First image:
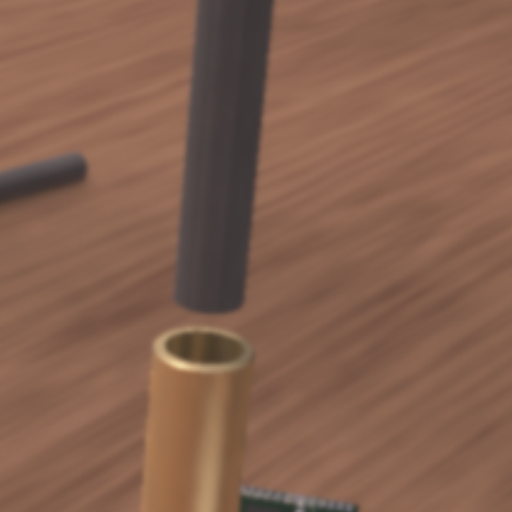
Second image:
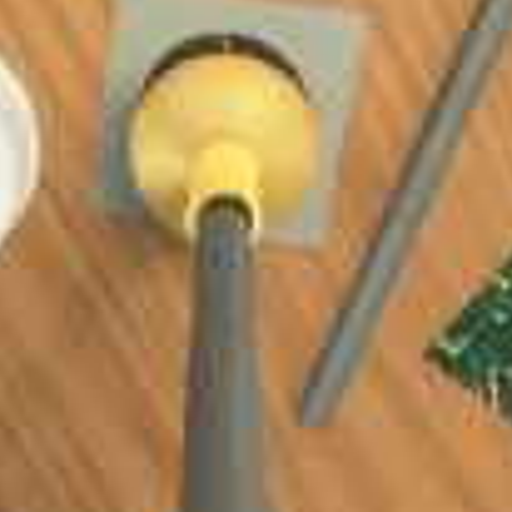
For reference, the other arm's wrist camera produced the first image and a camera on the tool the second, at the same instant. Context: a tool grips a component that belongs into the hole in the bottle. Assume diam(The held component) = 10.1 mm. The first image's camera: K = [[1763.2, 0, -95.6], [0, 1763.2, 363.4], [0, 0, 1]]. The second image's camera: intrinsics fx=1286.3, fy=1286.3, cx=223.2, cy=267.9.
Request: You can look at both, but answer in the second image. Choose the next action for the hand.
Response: It's lined up and straight, so guide it straight in.
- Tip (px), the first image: (208, 299)
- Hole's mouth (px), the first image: (204, 347)
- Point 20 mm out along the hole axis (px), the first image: (215, 218)
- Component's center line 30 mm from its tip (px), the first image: (226, 98)
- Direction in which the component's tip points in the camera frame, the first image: [-0.01, 0.90, 0.44]
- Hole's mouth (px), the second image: (223, 222)
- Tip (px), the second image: (223, 234)
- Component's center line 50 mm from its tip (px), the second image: (223, 340)
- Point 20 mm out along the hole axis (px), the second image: (223, 256)
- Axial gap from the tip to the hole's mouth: 0.008 m
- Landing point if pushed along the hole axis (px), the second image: (223, 222)
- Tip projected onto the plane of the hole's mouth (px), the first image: (204, 347)
